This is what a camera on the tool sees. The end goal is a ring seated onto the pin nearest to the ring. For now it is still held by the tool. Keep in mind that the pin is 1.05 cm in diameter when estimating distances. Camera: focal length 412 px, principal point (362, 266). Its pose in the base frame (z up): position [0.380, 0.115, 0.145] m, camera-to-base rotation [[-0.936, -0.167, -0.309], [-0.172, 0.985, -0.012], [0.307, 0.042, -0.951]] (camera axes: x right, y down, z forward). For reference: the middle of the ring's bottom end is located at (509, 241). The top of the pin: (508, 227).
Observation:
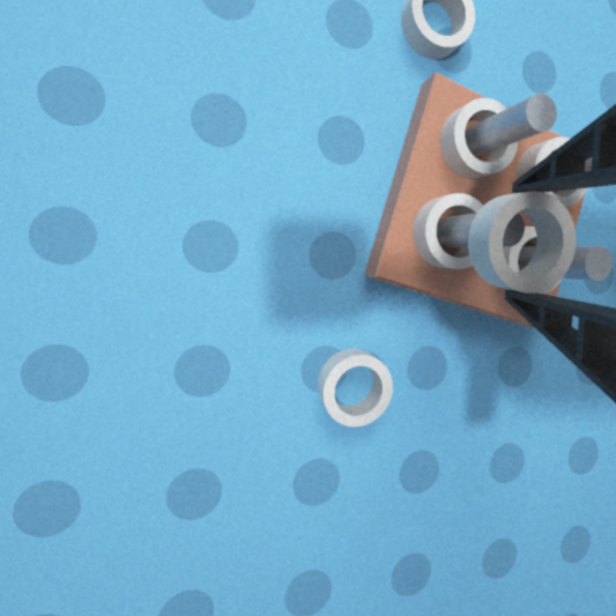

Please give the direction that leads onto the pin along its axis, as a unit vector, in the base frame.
[0.00, 0.00, -1.00]
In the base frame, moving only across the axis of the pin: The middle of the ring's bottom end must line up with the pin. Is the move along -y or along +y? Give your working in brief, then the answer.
Move toward the bottom of the picture ≈ -3.9 mm, along [-0.23, 0.97, 0.00]
Move to the far side ≈ 1.3 mm, along [-0.97, -0.23, 0.00]
y: -3.9 × 0.97 + 1.3 × -0.23 = -4.1 mm
Answer: -y
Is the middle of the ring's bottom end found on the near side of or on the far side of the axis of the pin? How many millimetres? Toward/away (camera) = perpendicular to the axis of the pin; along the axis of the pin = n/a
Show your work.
Leading end at (509, 241), pin at (508, 227)
Gap along the axis ≈ 1.7 mm
Pushed straight on, it lands at (505, 241)
Its miss has a component of 4.1 px to the near side
Scale that way ≈ 3.08 px/mm
Offset = 4.1 / 3.08 = 1.3 mm
Answer: near side, 1.3 mm
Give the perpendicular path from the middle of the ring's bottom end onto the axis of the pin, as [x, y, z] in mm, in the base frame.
[-0.4, -4.1, 0.0]
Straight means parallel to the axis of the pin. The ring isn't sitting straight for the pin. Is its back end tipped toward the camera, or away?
Toward
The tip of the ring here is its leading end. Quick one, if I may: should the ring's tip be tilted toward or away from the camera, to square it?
Toward
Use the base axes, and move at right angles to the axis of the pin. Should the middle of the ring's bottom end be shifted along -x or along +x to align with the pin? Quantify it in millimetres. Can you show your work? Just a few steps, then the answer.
Move toward the bottom of the picture ≈ -3.9 mm, along [-0.23, 0.97, 0.00]
Move to the far side ≈ 1.3 mm, along [-0.97, -0.23, 0.00]
x: -3.9 × -0.23 + 1.3 × -0.97 = -0.4 mm
Answer: -x, 0.4 mm
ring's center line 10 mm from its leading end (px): (533, 242)
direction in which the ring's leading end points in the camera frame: [-0.26, -0.08, 0.96]
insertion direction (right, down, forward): [-0.31, -0.04, 0.95]
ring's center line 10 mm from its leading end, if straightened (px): (535, 241)
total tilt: 3°
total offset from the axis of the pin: 4.1 mm
